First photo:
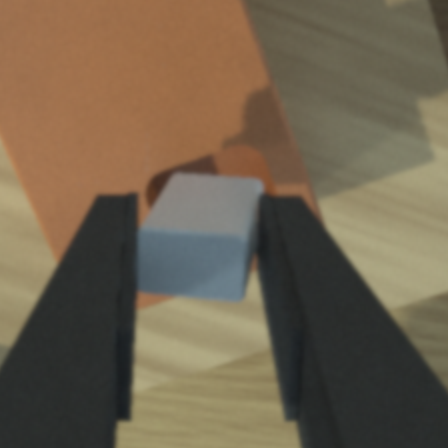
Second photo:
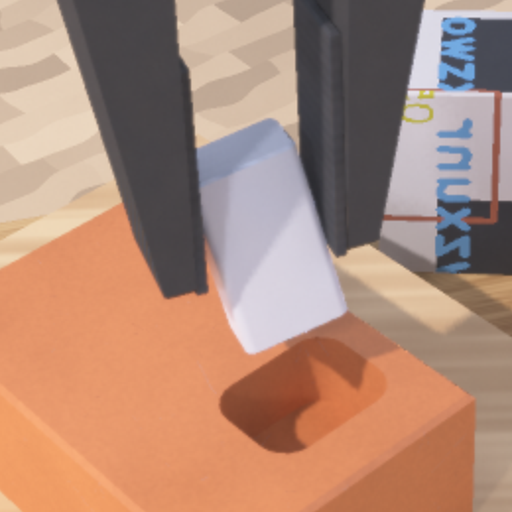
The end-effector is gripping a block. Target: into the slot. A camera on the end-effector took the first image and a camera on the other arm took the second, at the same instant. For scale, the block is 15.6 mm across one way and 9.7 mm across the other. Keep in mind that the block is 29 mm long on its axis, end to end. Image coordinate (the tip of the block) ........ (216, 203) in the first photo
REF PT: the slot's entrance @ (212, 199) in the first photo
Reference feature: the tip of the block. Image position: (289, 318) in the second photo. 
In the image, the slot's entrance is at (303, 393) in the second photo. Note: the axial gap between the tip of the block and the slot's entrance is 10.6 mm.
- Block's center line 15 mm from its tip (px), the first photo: (204, 232)
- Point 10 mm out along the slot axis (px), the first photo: (215, 225)
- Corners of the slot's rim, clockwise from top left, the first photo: (137, 179), (256, 137), (286, 218), (169, 258)
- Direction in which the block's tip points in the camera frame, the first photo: [0.17, -0.12, 0.98]
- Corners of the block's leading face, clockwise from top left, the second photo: (231, 324), (325, 283), (347, 313), (251, 356)
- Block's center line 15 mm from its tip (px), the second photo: (260, 234)
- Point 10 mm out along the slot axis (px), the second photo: (300, 341)
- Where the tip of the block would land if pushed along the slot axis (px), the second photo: (291, 373)
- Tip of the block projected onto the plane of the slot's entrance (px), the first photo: (212, 176)
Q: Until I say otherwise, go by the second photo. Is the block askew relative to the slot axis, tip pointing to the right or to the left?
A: Right
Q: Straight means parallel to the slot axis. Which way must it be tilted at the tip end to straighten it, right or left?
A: left
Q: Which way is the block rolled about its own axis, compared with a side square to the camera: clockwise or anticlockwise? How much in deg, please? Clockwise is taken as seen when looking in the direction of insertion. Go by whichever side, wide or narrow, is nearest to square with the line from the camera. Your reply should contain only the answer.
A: 9° anticlockwise
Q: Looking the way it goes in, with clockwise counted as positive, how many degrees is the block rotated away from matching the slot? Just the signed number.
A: +21
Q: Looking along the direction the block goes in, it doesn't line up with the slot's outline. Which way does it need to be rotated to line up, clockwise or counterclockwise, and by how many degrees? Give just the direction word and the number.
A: counterclockwise 21
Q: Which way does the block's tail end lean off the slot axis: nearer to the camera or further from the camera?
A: Further
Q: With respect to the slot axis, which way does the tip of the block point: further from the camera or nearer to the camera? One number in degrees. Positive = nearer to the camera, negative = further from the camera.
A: 5
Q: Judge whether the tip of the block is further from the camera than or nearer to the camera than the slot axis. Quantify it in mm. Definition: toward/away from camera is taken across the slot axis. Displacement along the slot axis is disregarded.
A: 4.2 mm further
